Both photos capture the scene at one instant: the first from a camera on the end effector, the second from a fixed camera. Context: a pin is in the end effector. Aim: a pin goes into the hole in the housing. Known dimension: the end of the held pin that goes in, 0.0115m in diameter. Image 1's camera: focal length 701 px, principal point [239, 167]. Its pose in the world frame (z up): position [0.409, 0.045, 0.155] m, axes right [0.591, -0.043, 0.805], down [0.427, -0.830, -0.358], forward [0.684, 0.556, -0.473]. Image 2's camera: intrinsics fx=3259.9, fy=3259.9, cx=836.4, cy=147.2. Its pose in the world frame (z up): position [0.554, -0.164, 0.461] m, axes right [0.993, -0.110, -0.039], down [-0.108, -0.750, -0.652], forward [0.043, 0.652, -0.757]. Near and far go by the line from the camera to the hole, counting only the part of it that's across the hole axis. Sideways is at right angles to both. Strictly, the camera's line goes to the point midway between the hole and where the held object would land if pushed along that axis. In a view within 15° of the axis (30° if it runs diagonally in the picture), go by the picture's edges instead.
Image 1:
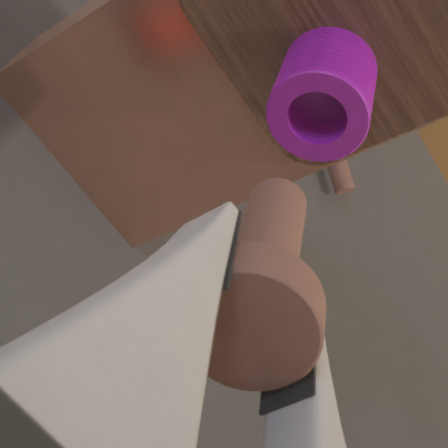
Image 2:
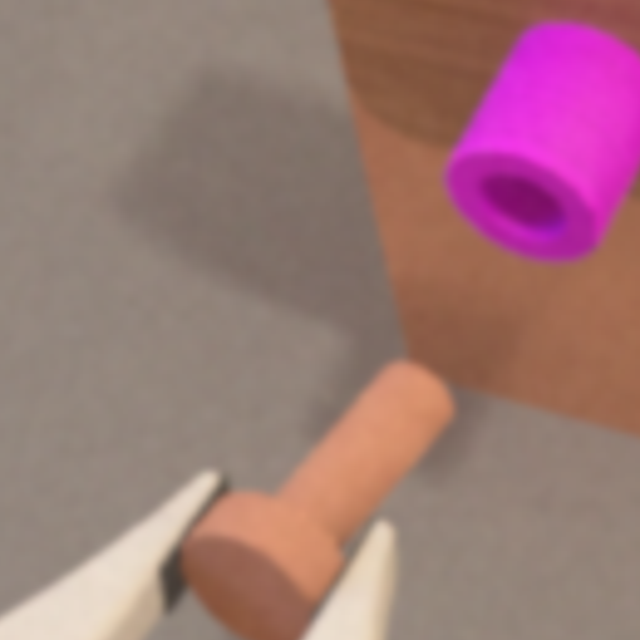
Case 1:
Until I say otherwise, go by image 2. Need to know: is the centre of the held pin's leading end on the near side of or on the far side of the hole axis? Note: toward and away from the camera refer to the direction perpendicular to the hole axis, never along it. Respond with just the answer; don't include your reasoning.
far side

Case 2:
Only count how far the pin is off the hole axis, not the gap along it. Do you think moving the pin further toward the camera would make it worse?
No

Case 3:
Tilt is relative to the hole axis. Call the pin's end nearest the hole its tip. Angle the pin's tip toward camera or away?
toward

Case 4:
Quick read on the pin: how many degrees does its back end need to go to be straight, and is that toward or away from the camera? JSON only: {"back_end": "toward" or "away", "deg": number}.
{"back_end": "away", "deg": 5.9}

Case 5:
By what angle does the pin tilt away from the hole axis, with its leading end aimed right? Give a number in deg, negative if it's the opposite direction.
9.5

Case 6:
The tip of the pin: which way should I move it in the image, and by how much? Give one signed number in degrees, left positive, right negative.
9.5°
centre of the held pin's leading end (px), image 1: [277, 204]
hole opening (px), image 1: [316, 118]
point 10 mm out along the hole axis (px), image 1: [310, 140]
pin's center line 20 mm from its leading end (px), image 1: [265, 256]
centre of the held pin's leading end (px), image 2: [417, 394]
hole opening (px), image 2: [522, 207]
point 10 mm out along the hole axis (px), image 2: [494, 257]
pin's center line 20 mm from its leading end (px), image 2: [339, 486]
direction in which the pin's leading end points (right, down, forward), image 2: [0.45, -0.58, 0.68]
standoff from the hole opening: 34 mm
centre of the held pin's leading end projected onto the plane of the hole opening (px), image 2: [515, 216]
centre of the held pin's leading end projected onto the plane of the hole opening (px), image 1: [303, 118]
